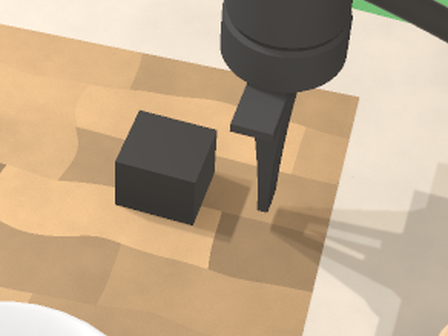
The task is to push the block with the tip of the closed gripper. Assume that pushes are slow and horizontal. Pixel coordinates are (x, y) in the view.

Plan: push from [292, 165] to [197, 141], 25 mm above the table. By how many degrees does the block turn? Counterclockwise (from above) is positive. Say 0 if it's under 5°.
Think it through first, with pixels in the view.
In the view, it goes mostly left.
The center of mass is at [166, 167]. Projected to the push's height, it's at [166, 158].
The push's line passes above the center of mass.
Pushing left, above the center of mass, turns it counterclockwise.
Answer: 10
